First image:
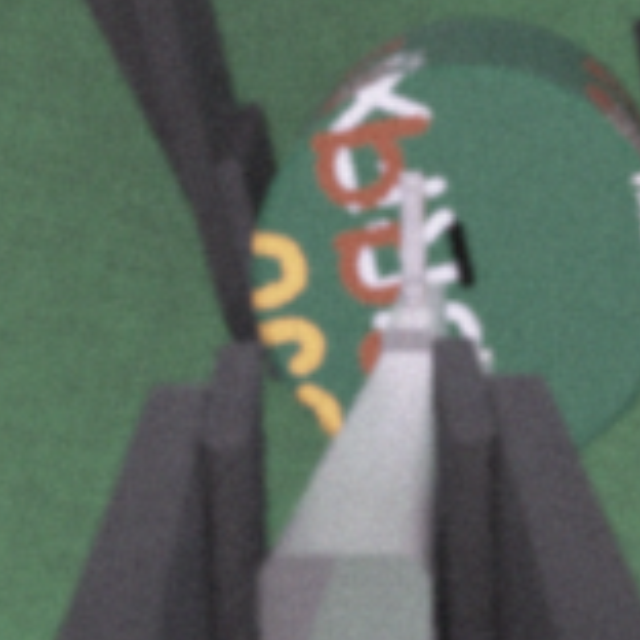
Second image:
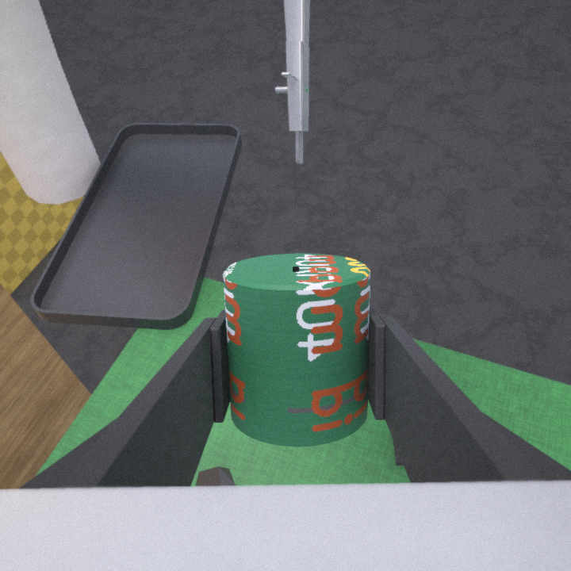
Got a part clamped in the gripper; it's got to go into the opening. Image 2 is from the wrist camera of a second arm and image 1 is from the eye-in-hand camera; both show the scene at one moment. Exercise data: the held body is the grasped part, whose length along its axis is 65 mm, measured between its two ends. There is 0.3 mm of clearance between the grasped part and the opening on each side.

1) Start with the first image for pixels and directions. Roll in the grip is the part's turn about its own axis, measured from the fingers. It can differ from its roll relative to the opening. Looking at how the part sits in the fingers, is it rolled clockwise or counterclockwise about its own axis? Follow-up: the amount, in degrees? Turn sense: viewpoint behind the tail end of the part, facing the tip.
0°

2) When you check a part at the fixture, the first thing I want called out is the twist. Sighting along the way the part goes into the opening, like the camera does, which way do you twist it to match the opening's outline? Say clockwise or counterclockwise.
counterclockwise

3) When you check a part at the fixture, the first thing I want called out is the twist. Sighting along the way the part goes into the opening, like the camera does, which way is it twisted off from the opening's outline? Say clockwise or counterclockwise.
clockwise
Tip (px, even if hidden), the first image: [429, 313]
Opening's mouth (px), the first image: [461, 254]
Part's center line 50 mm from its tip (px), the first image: [373, 557]
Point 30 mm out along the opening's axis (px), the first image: [441, 353]
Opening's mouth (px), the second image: [295, 269]
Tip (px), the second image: [299, 163]
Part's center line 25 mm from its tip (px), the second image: [297, 19]
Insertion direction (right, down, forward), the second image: [0.02, 0.97, 0.25]
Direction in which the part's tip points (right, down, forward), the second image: [0.02, 0.97, 0.25]
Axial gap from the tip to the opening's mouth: 20.8 mm
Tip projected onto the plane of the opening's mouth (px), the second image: [301, 269]
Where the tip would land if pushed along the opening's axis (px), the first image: [444, 249]
